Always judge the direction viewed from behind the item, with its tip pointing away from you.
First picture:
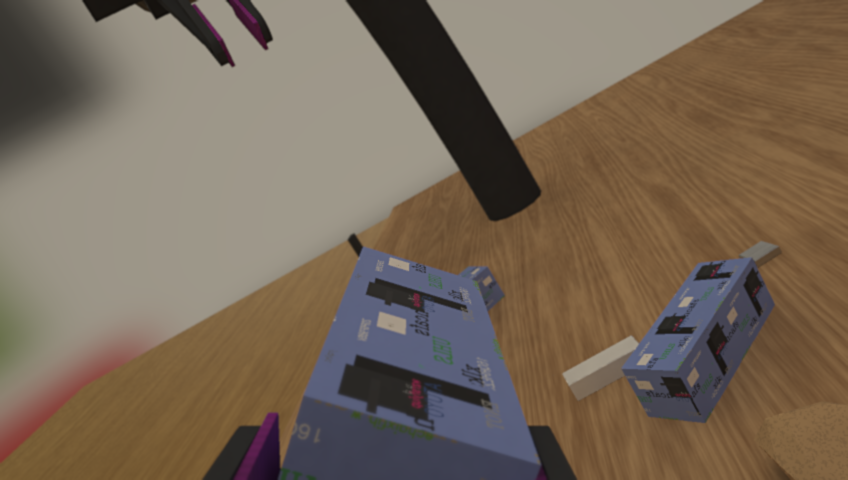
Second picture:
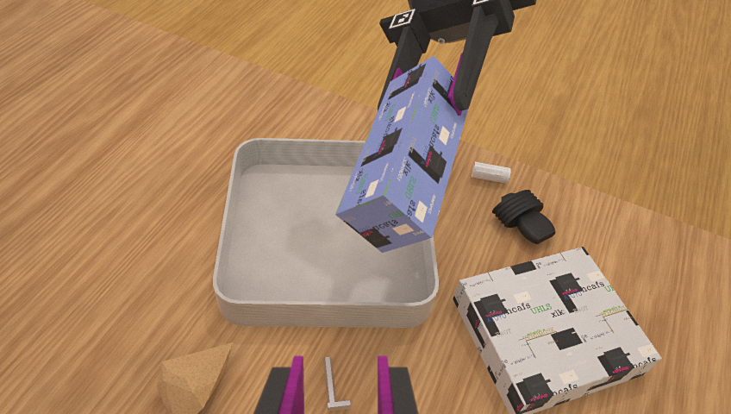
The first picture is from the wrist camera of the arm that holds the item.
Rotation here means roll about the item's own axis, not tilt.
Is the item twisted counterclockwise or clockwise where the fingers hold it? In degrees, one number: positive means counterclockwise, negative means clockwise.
-17
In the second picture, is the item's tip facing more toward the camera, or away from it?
toward
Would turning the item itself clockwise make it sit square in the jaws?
no
